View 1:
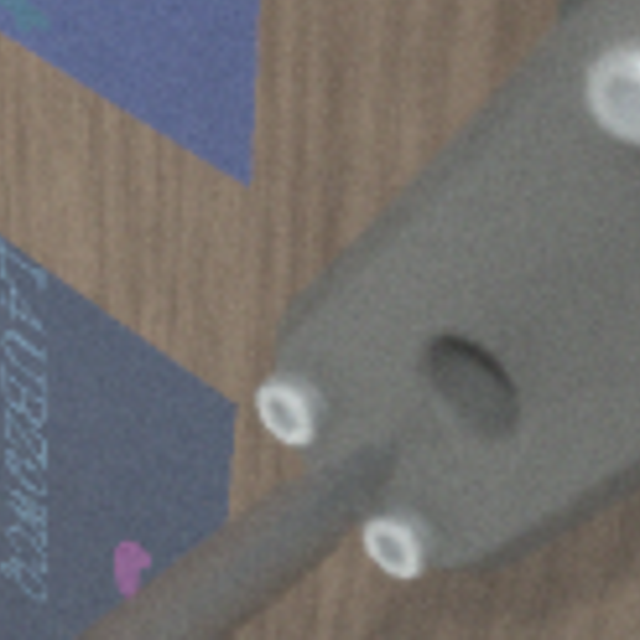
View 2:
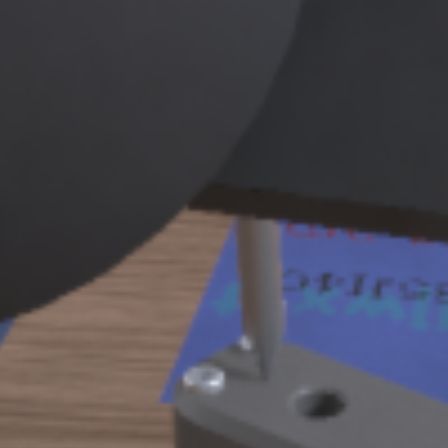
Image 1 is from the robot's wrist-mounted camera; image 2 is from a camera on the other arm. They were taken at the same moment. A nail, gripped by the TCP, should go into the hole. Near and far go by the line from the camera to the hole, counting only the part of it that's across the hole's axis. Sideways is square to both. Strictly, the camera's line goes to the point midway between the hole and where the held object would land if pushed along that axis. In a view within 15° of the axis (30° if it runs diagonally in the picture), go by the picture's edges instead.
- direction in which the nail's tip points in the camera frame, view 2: [-0.03, 0.88, 0.47]
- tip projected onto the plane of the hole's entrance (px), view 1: (398, 439)
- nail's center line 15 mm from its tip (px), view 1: (203, 599)
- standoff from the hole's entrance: 0 mm
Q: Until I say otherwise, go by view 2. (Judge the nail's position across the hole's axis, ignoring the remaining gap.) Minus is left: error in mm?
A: -6 mm
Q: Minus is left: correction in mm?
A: 6 mm
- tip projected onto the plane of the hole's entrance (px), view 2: (267, 381)
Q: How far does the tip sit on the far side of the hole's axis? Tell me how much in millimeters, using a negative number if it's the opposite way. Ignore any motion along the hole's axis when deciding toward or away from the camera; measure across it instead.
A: 5
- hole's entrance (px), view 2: (318, 402)
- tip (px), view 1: (396, 441)
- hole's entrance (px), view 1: (465, 389)
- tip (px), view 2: (267, 379)
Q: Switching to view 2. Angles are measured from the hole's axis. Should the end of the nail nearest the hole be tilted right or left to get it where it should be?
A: left
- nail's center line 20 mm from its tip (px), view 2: (257, 236)
